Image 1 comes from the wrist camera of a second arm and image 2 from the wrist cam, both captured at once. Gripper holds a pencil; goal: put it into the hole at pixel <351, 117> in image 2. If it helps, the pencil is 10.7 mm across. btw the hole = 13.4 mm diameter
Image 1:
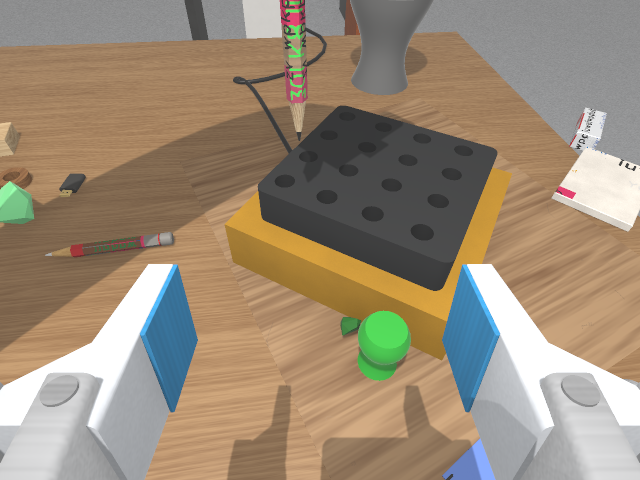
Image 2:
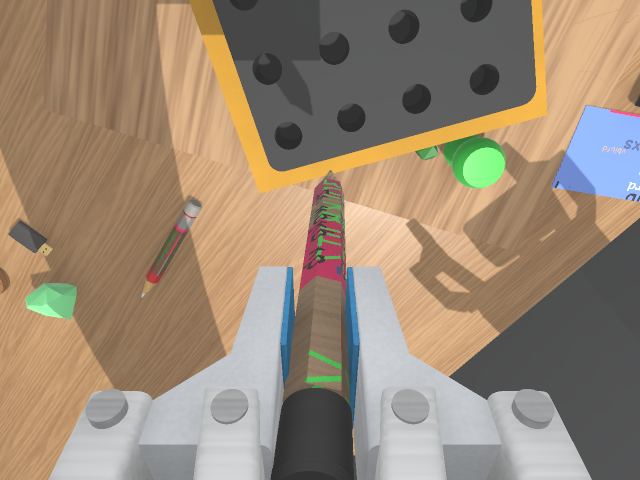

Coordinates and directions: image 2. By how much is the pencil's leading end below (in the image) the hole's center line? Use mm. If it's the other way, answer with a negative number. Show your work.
Leading end at (330, 171), hole at (351, 117)
Gap along the axis ≈ 42.1 mm
Pushed straight in, it lands at (328, 145)
Its miss has a component of 27.2 px down in the image
Scale that way ≈ 2.09 px/mm
Offset = 27.2 / 2.09 = 13.0 mm
Final answer: 13.0
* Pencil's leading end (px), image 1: (299, 140)
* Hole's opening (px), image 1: (327, 196)
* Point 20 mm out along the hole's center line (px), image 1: (328, 171)
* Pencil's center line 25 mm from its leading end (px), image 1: (297, 96)
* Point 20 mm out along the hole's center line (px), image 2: (354, 126)
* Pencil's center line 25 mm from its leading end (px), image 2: (329, 193)
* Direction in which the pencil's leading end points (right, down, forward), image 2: [0.04, -0.44, 0.90]
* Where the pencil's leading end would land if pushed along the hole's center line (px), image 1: (300, 198)
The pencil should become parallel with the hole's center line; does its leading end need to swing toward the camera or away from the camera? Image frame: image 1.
Away
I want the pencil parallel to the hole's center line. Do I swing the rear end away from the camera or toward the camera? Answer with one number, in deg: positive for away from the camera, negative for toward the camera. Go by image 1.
-2
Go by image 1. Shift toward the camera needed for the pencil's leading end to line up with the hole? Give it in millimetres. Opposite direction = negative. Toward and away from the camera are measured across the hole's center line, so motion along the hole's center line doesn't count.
-1.8
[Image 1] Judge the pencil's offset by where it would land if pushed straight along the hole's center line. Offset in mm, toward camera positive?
1.8 mm
